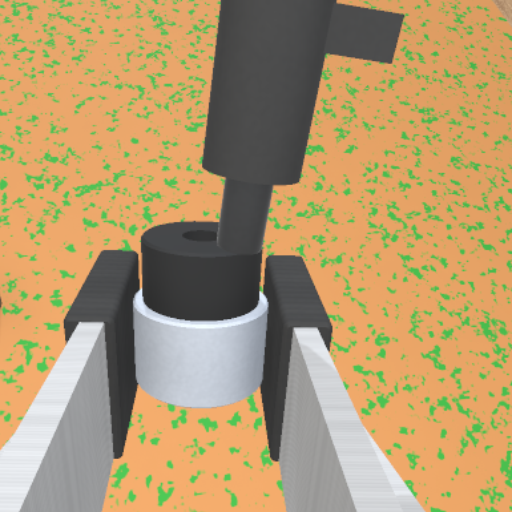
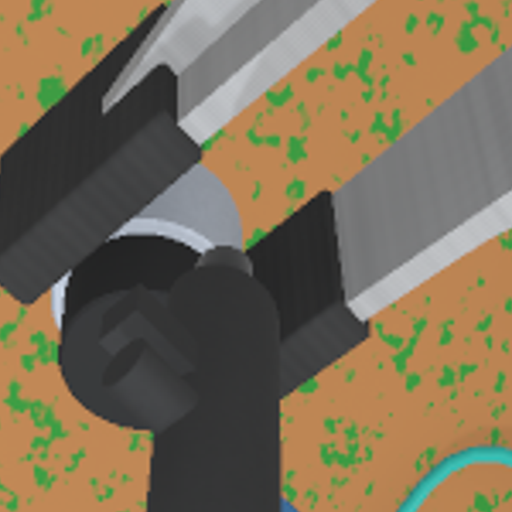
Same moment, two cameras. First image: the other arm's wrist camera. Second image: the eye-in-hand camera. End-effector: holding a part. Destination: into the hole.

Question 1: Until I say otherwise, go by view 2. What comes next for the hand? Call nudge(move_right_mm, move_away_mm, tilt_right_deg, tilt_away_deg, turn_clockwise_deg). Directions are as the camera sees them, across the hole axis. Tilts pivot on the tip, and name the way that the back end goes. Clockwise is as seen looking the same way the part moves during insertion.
nudge(-7.9, 14.1, 1, 6, 0)
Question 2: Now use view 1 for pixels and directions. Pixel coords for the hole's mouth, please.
(202, 235)
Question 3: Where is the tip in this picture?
(239, 246)
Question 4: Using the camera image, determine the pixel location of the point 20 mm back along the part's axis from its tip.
(268, 64)
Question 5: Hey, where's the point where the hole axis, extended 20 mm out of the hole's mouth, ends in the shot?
(205, 88)
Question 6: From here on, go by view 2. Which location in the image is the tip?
(224, 271)
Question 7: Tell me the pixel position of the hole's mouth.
(144, 365)
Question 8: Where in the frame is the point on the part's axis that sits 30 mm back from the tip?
(216, 451)
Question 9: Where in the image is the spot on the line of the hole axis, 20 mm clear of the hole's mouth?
(137, 496)
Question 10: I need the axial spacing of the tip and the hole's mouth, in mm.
3.1 mm
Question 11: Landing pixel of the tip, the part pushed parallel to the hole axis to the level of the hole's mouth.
(224, 252)
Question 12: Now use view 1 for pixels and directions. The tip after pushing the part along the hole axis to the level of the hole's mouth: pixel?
(237, 270)
